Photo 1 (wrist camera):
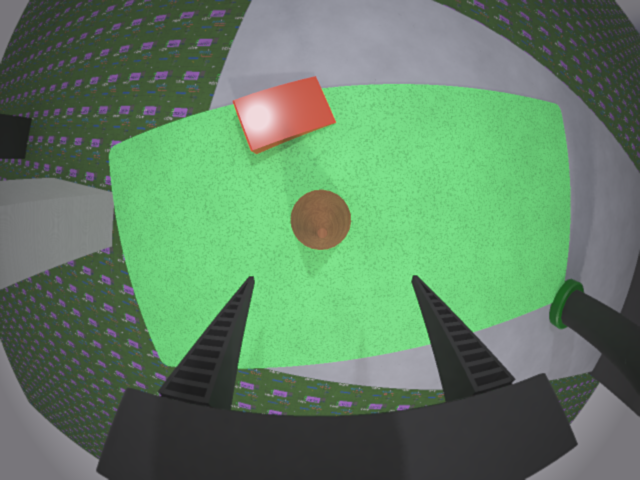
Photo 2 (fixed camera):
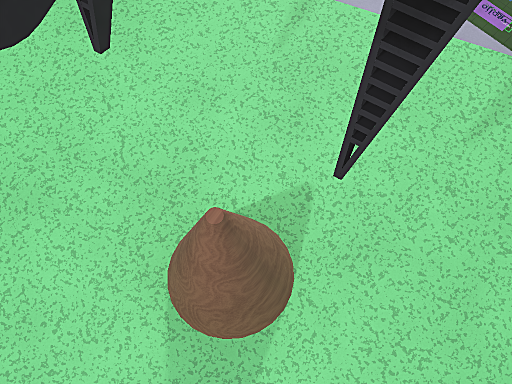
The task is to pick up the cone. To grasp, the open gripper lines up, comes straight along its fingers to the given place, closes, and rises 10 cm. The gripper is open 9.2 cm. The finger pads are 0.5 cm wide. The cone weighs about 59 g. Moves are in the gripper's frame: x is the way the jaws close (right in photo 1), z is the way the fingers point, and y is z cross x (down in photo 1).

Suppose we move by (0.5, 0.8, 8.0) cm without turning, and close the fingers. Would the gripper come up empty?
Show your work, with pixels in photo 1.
Open fingertips: (280, 225) and (387, 226)
Their height above the table: 5.3 cm
Way in: clear.
The fingers overlap it by 2.5 cm from their tips.
Width at the pads: 2.7 cm
Once gripped, the pads press on it about 20° from head-on.
Weight: about 59 g
Center of mass: (321, 222)
The pads can hold that.
Answer: No.

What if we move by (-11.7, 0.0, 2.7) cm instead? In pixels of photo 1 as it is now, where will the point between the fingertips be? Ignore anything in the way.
(170, 251)

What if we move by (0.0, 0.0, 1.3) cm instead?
(333, 265)

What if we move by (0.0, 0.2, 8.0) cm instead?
(329, 219)

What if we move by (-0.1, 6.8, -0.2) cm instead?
(329, 350)

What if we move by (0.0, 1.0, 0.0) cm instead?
(334, 292)

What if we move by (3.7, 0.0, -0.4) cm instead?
(400, 283)

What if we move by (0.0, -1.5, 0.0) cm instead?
(335, 257)
